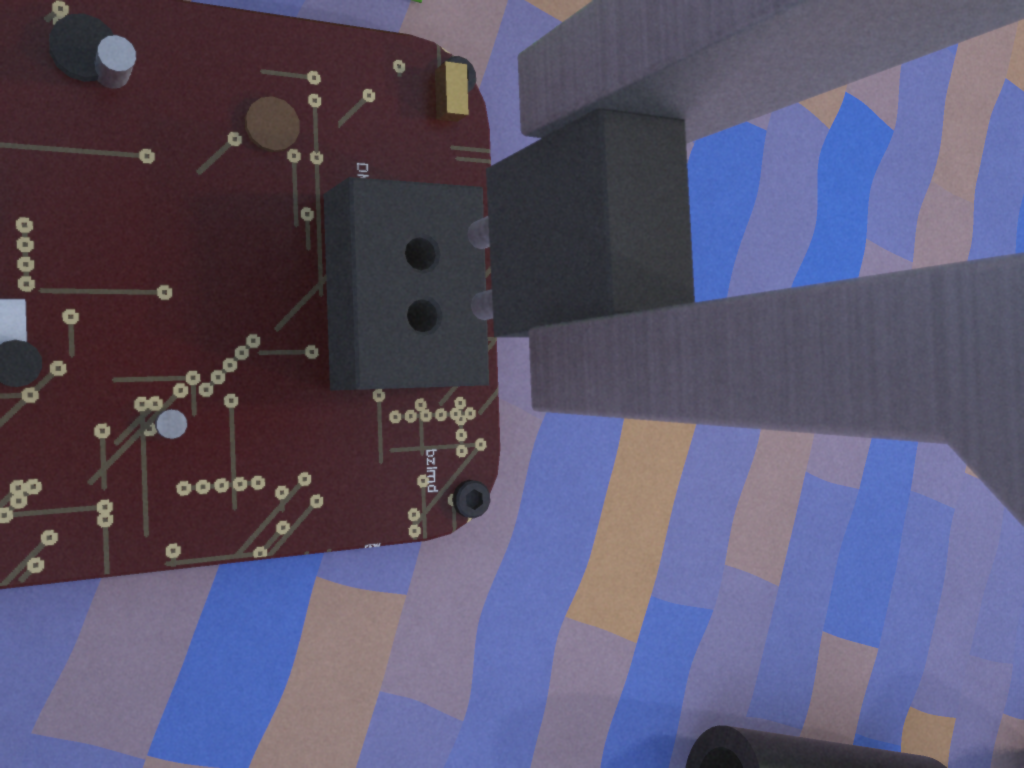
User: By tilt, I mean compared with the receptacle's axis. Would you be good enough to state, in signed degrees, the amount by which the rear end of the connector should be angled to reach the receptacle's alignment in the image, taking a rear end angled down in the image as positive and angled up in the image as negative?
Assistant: +2°

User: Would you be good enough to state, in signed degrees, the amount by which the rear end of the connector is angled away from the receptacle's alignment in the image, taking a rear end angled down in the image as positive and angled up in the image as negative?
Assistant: -2°

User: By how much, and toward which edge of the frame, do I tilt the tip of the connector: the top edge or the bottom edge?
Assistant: 2° toward the top edge

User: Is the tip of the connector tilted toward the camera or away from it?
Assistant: toward

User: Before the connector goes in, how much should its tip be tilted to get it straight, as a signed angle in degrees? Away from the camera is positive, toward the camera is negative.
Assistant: +2°
